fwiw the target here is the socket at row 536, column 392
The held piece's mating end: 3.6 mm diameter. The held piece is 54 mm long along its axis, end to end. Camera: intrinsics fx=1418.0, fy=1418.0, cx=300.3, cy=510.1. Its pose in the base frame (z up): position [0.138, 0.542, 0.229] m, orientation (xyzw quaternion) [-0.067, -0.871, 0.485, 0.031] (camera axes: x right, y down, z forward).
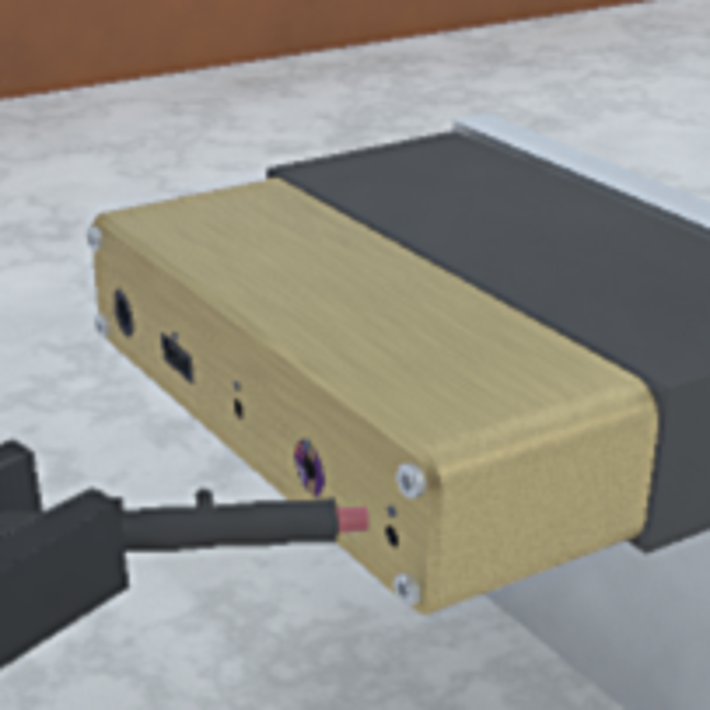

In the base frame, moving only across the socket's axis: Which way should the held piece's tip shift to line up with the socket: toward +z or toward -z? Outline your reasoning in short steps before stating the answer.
Move toward the bottom of the picture ≈ 3.7 mm, along [-0.23, 0.56, -0.79]
Move away from the viewer ≈ 25.5 mm, along [0.30, -0.73, -0.61]
z: 3.7 × -0.79 + 25.5 × -0.61 = -18.5 mm
Final answer: -z
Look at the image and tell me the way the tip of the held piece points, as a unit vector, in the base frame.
[-1.00, -0.01, -0.05]
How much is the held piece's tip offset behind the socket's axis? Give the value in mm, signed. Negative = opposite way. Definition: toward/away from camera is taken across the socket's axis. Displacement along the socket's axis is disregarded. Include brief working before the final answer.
Tip at (366, 518), socket at (392, 536)
Gap along the axis ≈ 16.8 mm
Pushed straight in, it lands at (464, 486)
Its miss has a component of 84.4 px toward the viewer
Scale that way ≈ 3.31 px/mm
Offset = 84.4 / 3.31 = 25.5 mm
Final answer: -25.5
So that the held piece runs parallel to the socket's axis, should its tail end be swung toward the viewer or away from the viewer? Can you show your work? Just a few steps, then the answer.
If it were straight, the held piece would be seen about 62° from end-on
It's seen about 78° from end-on
Its tail end leans 78 - 62 = 16° away from the viewer, so its tip points toward the viewer
Final answer: Toward
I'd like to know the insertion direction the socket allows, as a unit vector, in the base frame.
[-0.93, -0.38, 0.00]
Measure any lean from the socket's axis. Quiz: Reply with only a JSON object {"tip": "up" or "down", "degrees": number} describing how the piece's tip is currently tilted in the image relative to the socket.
{"tip": "down", "degrees": 15}
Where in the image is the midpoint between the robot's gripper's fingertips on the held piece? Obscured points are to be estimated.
(70, 511)
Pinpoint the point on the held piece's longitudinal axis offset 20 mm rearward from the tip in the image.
(223, 525)
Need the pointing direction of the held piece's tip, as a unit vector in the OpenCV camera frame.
[0.99, -0.05, 0.16]
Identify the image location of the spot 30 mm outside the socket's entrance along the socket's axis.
(226, 592)
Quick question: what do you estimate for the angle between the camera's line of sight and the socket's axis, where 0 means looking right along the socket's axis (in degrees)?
61°
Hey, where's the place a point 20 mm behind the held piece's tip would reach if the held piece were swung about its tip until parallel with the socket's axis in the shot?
(240, 560)
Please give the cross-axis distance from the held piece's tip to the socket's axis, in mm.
25.8 mm
